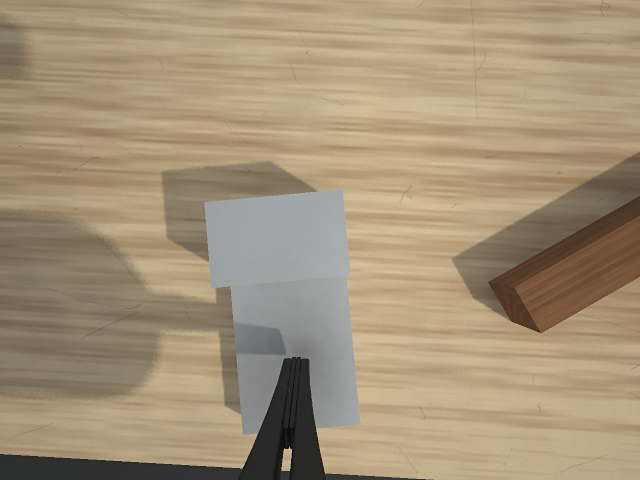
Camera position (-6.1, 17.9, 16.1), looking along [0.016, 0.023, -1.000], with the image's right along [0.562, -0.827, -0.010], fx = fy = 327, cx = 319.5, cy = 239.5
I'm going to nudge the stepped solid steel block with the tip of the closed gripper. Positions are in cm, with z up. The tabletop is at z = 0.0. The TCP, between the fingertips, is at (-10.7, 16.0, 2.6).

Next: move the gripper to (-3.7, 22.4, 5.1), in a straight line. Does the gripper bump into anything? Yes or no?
Yes

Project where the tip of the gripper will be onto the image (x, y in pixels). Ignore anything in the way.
(253, 115)

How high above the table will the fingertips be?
5.1 cm
